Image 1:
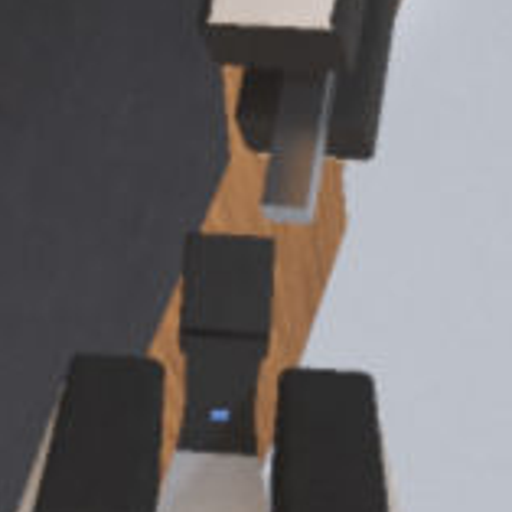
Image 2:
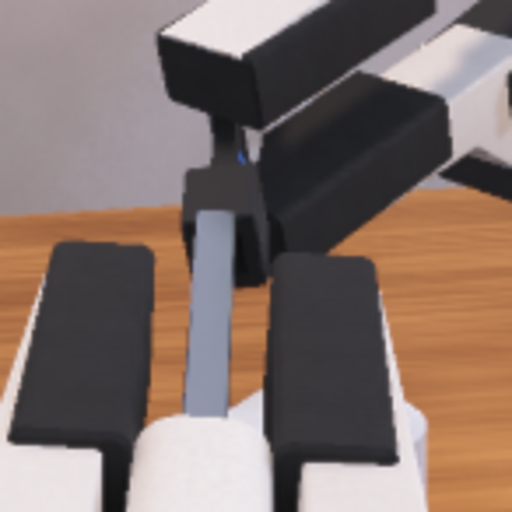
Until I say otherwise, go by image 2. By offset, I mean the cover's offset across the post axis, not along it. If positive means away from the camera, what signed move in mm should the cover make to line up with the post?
-5.4 mm
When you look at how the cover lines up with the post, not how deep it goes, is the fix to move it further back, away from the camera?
No
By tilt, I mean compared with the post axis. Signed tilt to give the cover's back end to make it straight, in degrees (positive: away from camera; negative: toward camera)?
+7°
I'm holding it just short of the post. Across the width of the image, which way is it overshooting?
To the right.
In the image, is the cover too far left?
No
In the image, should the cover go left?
Yes
